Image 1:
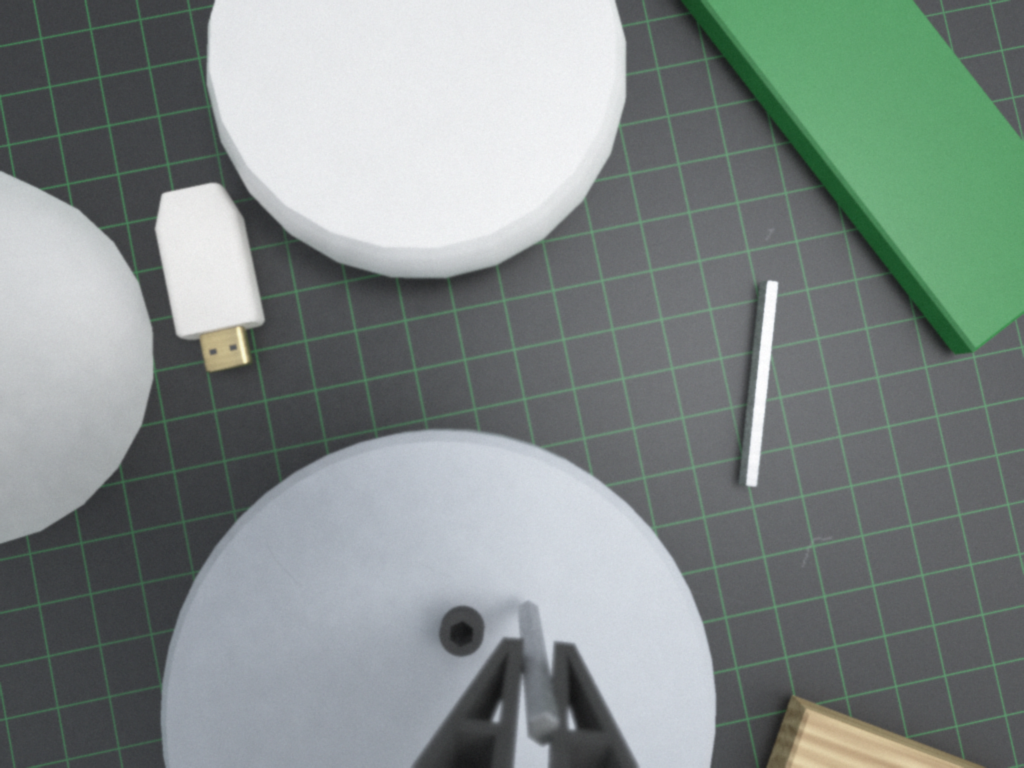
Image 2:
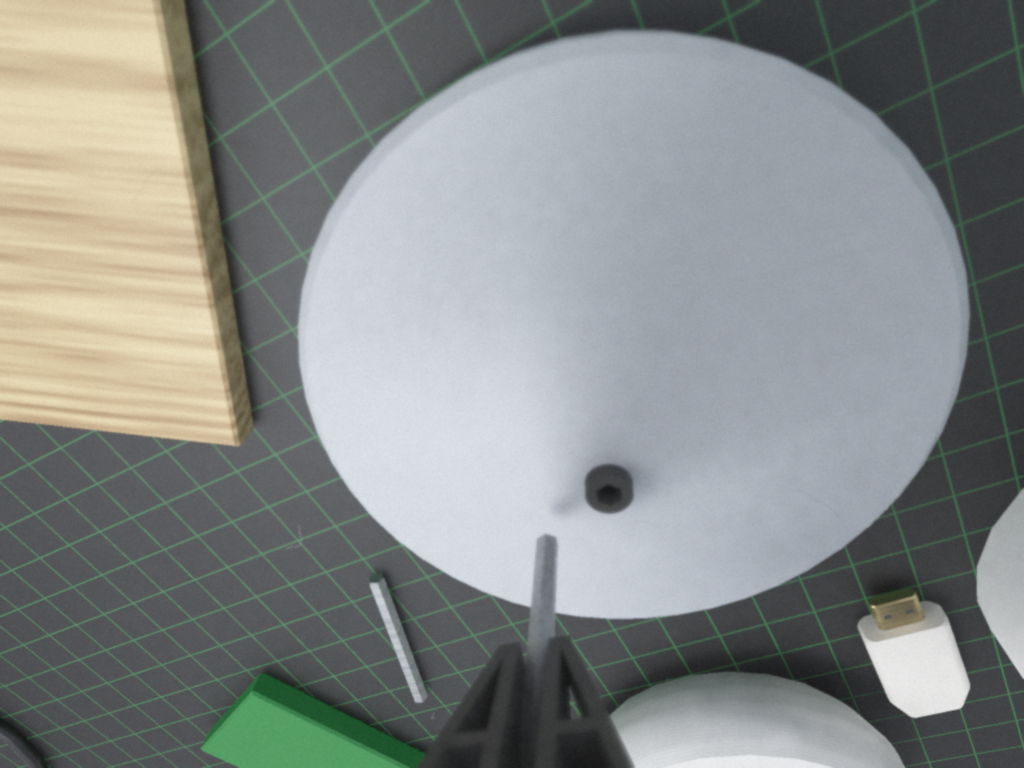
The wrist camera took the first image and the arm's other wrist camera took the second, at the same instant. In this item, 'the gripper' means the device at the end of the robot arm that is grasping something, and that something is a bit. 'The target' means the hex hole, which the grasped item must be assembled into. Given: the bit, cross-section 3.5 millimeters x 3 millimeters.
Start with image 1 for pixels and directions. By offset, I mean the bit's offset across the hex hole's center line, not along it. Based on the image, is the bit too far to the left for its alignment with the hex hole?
No
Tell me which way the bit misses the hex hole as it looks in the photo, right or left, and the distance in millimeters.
Right, 10.5 millimeters
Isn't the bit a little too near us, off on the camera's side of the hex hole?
Yes
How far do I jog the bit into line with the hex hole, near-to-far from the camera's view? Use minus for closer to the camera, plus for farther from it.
+4.9 mm
